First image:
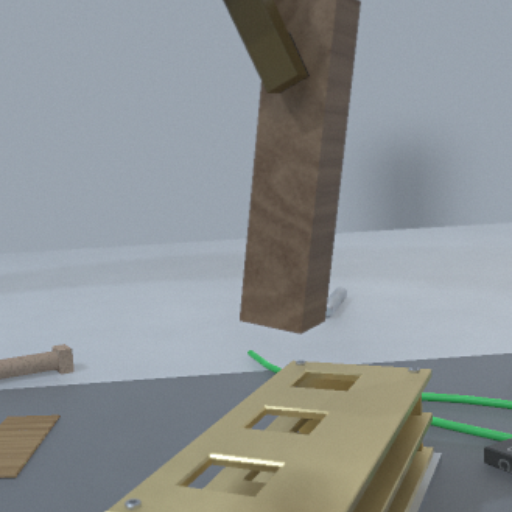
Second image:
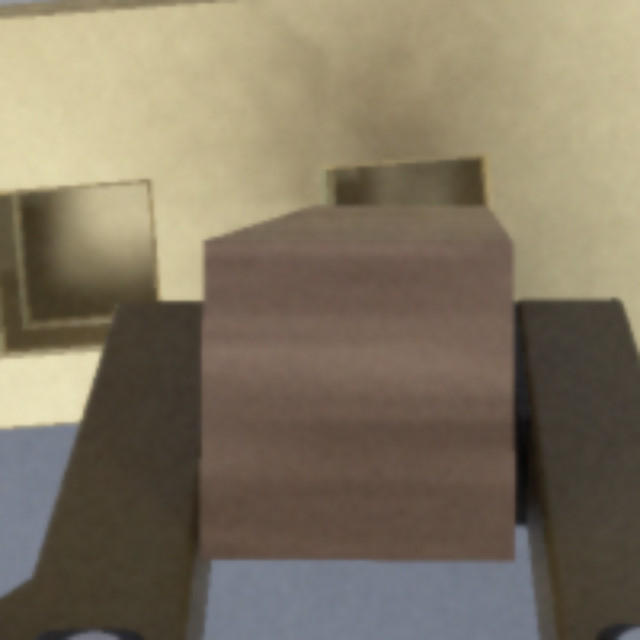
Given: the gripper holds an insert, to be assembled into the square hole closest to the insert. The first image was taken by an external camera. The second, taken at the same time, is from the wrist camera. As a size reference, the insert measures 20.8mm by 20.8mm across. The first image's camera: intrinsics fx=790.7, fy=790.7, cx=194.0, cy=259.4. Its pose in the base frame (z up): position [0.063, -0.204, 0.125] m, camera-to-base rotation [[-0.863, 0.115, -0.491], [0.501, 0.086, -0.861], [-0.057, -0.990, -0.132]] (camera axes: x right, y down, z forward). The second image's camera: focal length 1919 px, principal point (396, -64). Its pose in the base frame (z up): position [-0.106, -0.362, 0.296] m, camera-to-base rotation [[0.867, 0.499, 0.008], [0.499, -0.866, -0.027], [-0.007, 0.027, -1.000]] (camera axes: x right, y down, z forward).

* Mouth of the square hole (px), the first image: (285, 419)
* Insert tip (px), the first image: (282, 321)
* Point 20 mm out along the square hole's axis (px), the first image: (283, 359)
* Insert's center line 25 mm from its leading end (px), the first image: (290, 244)
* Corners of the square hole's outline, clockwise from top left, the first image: (242, 427), (265, 406), (327, 411), (307, 434)
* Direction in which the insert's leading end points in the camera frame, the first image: [-0.08, 0.98, 0.18]
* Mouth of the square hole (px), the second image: (411, 243)
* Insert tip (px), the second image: (400, 294)
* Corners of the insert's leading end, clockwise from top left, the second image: (312, 205), (487, 205), (488, 384), (311, 384)
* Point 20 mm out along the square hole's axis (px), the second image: (411, 273)
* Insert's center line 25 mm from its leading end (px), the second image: (393, 311)
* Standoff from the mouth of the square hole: 32 mm
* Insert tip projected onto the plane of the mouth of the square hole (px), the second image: (401, 243)
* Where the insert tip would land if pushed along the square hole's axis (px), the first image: (287, 418)

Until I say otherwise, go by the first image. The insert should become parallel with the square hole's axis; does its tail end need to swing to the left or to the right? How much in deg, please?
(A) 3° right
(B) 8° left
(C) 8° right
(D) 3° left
B

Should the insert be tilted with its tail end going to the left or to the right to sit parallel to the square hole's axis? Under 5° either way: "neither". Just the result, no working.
Left

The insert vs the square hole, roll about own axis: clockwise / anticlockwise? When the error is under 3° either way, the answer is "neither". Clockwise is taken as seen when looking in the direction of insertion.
Clockwise

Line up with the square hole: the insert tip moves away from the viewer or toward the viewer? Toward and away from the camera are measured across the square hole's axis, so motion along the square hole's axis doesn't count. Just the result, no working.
Toward

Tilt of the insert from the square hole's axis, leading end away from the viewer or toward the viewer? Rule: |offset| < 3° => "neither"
neither

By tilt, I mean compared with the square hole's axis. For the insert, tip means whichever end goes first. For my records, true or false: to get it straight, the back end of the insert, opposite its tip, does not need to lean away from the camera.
False
